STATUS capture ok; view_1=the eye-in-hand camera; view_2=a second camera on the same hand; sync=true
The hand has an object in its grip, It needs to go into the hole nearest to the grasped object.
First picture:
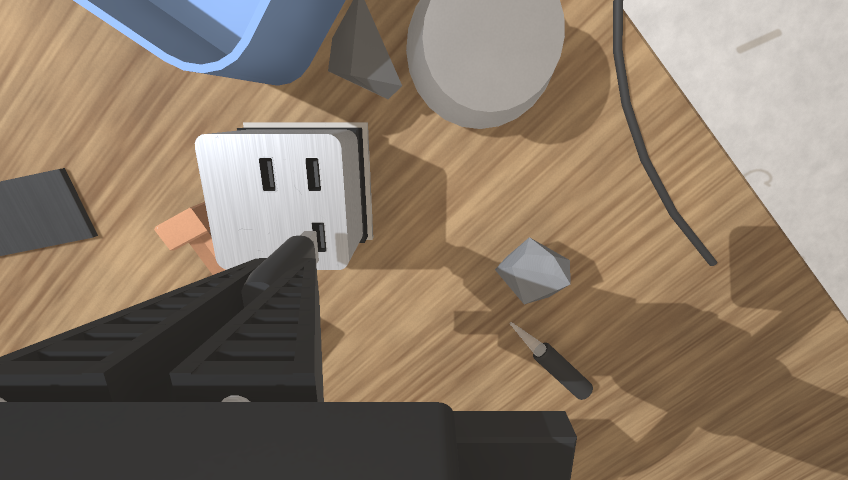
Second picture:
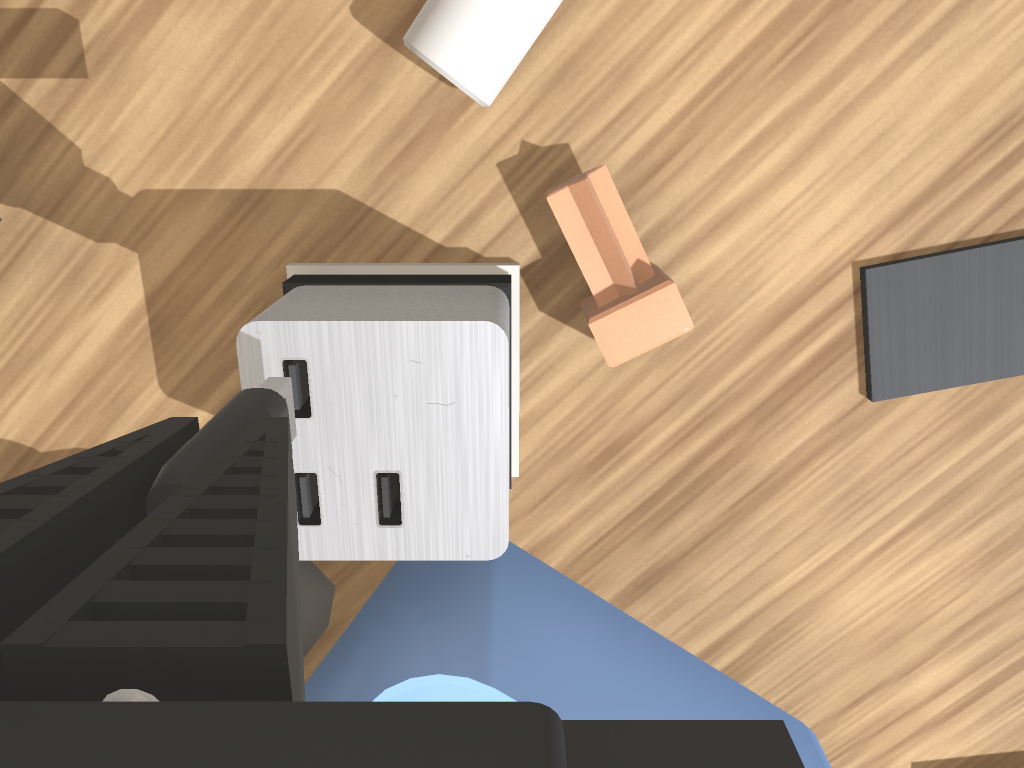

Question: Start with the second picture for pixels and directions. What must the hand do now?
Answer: It's lined up and straight, so slide it straight in.
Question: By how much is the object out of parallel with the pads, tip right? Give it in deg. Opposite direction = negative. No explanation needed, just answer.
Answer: 0
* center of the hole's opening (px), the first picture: [319, 237]
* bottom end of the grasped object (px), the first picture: [311, 245]
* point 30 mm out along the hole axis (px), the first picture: [294, 265]
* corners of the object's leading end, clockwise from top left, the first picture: [304, 230], [316, 230], [319, 260], [307, 260]
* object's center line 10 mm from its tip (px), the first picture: [303, 255]
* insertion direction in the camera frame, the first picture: [0.00, -0.32, 0.95]
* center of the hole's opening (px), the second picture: [297, 389]
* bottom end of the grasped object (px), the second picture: [282, 406]
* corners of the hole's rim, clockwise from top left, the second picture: [282, 359], [306, 359], [311, 417], [287, 417]
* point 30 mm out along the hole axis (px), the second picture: [249, 448]
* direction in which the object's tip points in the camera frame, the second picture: [0.00, -0.32, 0.95]
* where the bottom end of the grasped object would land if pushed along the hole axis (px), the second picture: [297, 388]
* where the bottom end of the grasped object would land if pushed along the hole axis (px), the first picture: [319, 237]
